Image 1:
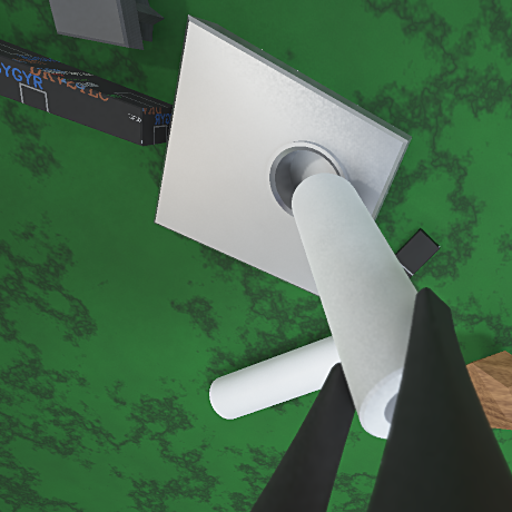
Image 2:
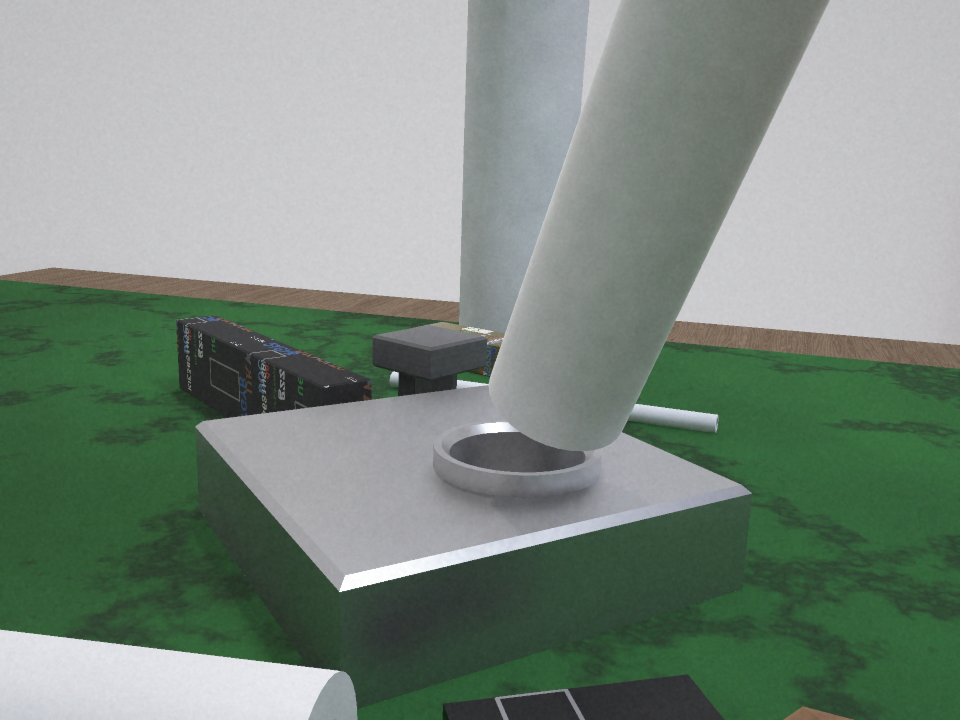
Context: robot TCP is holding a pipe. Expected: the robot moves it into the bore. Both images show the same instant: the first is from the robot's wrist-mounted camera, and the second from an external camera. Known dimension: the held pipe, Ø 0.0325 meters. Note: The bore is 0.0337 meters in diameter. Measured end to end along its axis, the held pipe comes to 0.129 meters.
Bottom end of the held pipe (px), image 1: [326, 206]
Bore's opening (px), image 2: [517, 445]
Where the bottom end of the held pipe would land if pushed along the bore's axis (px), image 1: [334, 199]

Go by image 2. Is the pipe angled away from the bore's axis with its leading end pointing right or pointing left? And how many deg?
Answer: 14.9° left

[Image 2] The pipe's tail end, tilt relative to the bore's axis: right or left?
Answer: Right
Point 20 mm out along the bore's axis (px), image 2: [520, 366]
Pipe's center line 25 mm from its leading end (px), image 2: [592, 313]

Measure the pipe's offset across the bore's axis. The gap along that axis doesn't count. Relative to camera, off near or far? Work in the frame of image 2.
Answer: Near

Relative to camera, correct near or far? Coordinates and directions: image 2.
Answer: Far
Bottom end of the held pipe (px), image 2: [557, 400]
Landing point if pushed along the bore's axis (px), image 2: [553, 463]
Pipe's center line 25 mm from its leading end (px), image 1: [337, 230]
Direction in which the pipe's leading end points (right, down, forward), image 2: [-0.25, 0.77, 0.59]

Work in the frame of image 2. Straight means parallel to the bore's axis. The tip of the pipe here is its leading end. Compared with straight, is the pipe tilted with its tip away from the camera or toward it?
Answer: It's tilted with its tip away from the camera.

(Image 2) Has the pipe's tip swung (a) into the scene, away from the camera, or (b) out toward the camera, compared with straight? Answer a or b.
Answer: a
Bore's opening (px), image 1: [306, 186]

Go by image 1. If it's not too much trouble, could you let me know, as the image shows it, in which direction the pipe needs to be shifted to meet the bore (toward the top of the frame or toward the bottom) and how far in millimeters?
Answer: Toward the top of the frame, 7 mm

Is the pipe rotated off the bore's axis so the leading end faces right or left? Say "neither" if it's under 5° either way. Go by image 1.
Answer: Left

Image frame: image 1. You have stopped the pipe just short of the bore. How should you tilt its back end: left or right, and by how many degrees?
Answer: Left, 23.6°
